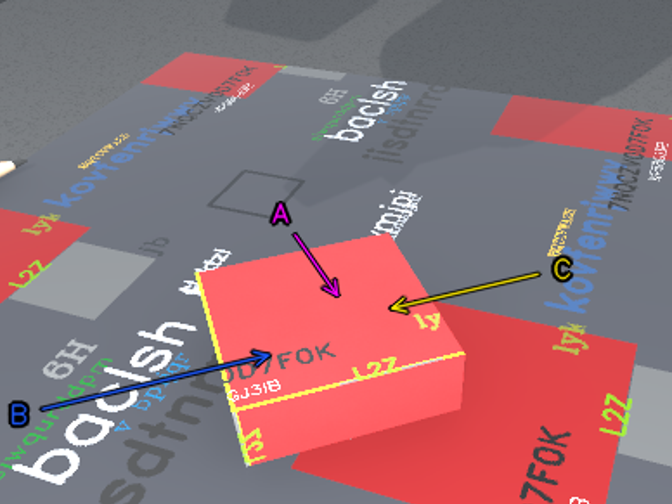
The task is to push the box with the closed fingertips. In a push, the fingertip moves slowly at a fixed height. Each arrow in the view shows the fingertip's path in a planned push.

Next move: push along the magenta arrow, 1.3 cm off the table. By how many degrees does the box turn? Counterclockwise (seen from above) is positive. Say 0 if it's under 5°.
-25
